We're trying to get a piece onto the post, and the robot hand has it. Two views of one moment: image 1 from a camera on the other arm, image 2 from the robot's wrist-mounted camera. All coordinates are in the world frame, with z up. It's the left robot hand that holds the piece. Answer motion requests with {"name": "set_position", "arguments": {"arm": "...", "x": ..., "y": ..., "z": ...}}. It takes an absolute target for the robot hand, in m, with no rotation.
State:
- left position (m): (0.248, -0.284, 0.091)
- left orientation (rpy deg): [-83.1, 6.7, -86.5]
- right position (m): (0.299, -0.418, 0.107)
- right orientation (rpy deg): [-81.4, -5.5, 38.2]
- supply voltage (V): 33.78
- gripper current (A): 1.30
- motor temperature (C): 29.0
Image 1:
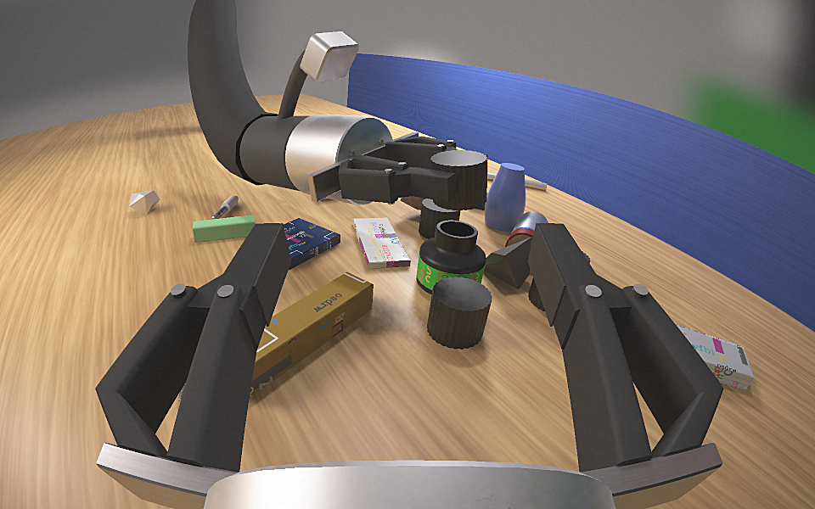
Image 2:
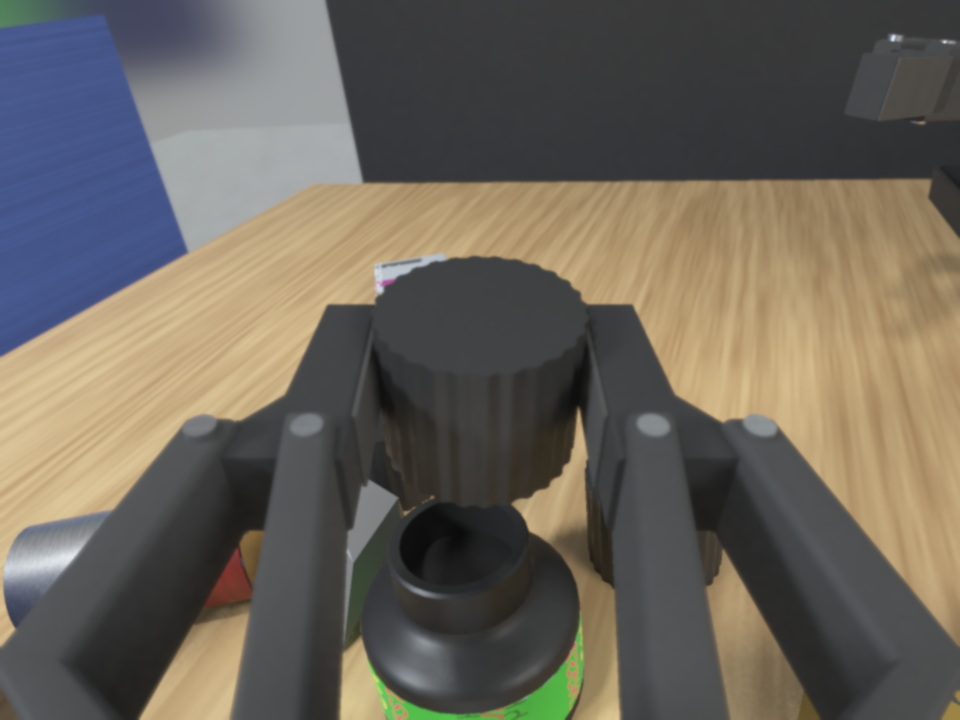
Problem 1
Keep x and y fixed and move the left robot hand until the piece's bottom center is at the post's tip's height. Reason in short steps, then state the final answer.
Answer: Now at (0.248, -0.284, 0.091)
Move by (0.000, 0.000, -0.026)
x: 0.248 + 0.000 = 0.248
y: -0.284 + 0.000 = -0.284
z: 0.091 - 0.026 = 0.065
Answer: {"name": "set_position", "arguments": {"arm": "left", "x": 0.248, "y": -0.284, "z": 0.065}}
